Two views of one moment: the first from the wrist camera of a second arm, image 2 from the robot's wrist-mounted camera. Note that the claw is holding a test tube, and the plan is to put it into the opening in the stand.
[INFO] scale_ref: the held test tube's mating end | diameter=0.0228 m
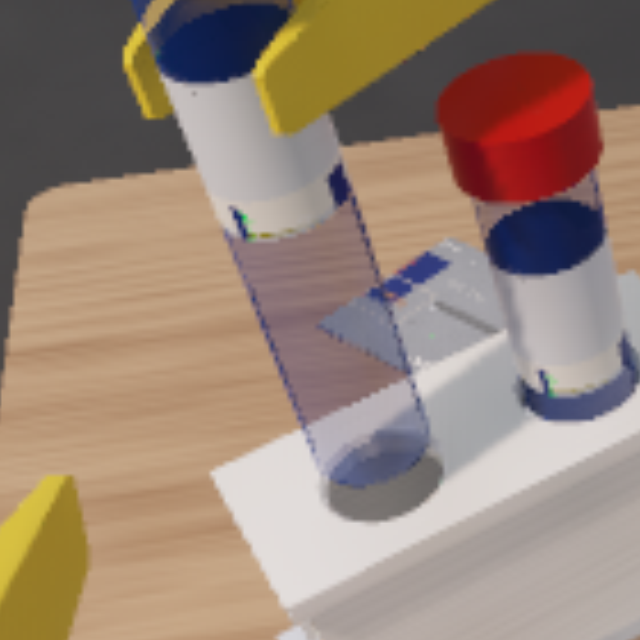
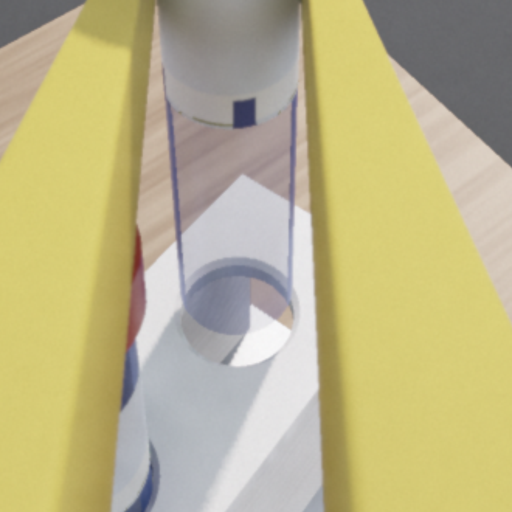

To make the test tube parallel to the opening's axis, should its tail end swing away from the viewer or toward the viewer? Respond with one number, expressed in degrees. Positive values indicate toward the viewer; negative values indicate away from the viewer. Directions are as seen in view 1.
0

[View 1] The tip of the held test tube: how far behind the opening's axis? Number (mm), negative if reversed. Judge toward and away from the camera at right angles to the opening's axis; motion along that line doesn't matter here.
0

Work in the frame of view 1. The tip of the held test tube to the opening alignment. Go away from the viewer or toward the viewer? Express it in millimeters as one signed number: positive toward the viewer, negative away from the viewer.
0

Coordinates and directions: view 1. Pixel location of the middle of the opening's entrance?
[383, 473]

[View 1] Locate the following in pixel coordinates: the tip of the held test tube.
[373, 446]

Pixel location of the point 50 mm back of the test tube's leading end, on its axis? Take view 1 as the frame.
[298, 238]

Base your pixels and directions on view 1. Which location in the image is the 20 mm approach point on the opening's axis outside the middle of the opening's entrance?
[355, 399]

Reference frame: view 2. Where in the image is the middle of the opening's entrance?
[237, 309]

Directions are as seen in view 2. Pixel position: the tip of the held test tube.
[236, 287]

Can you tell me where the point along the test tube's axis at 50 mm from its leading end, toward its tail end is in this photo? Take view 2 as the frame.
[231, 114]

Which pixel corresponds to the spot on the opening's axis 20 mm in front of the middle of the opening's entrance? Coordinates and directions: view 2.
[236, 249]

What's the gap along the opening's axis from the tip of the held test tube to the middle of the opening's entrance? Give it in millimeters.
8 mm

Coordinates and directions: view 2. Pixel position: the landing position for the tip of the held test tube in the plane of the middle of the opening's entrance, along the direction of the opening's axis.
[236, 309]

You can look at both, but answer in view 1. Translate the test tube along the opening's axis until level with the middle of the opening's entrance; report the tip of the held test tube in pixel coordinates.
[383, 474]
